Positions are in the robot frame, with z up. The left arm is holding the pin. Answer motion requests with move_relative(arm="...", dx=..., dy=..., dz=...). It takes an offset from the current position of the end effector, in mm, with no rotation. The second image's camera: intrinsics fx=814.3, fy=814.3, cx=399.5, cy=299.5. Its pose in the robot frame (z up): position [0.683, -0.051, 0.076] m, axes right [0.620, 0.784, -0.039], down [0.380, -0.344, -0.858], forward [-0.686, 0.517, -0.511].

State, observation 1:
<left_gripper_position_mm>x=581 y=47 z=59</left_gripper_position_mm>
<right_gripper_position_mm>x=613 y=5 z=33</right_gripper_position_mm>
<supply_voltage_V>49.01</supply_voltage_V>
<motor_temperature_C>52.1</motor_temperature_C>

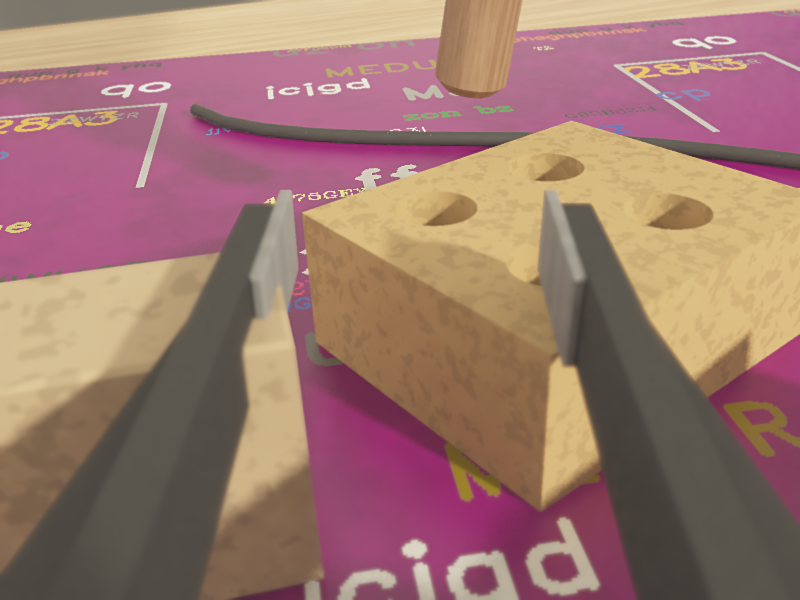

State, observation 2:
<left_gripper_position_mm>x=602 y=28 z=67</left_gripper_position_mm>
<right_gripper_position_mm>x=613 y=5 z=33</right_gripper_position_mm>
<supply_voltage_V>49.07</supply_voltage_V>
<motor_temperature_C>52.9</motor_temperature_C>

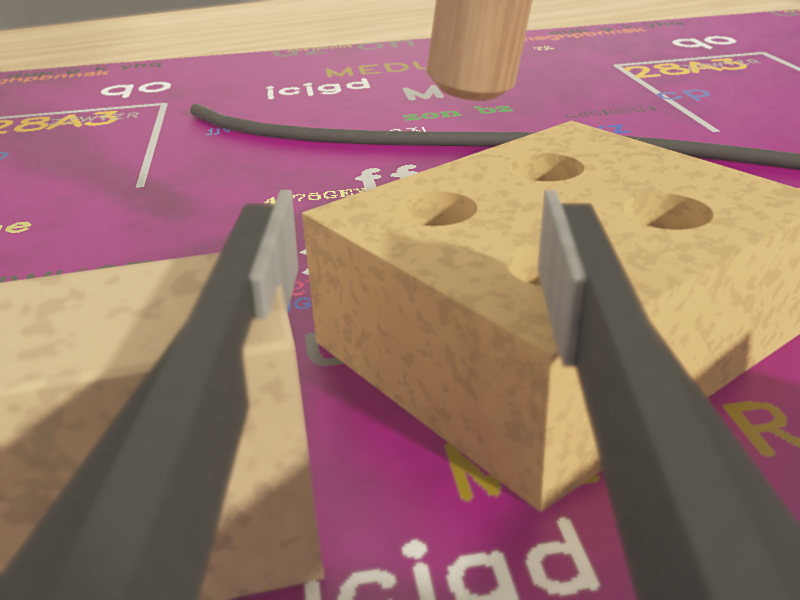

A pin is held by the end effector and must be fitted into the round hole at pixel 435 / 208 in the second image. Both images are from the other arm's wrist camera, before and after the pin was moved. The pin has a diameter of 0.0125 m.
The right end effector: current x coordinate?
613

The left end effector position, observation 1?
x=581 y=47 z=59

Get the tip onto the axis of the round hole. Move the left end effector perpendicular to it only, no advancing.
move_relative(arm="left", dx=-4, dy=-3, dz=0)
